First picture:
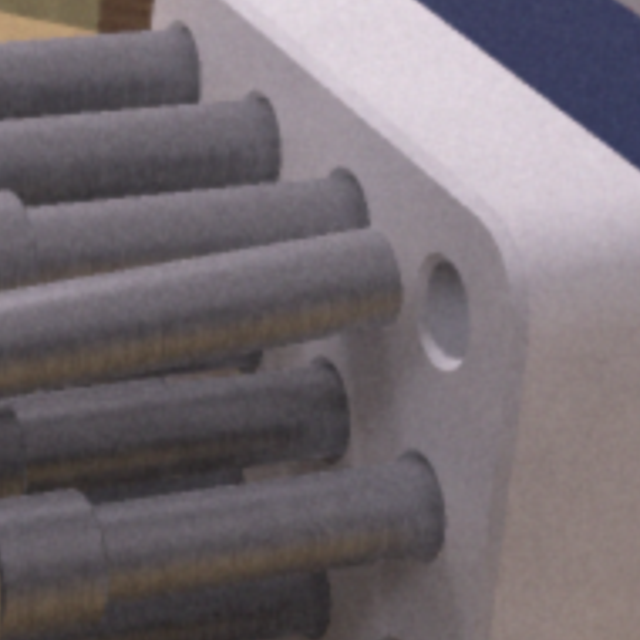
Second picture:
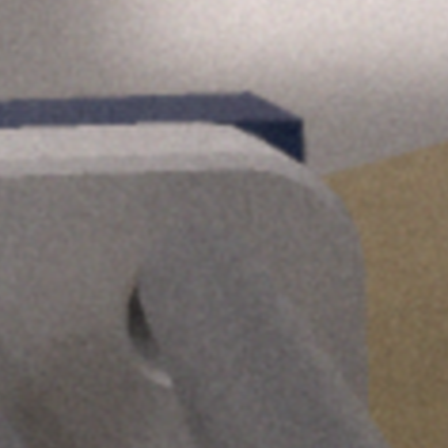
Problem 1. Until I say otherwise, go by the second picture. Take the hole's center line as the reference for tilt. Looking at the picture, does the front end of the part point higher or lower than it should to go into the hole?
higher
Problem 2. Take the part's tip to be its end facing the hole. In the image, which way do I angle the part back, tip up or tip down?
Tip down
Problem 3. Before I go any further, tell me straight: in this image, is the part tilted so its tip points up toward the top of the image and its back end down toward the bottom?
Yes
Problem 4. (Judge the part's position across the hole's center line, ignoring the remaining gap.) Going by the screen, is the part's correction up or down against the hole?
The correction is down on the screen.
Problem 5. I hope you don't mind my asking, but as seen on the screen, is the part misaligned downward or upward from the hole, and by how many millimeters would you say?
Upward, 5.7 mm
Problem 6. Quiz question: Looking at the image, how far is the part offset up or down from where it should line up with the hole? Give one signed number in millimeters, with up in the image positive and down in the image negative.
+5.7 mm
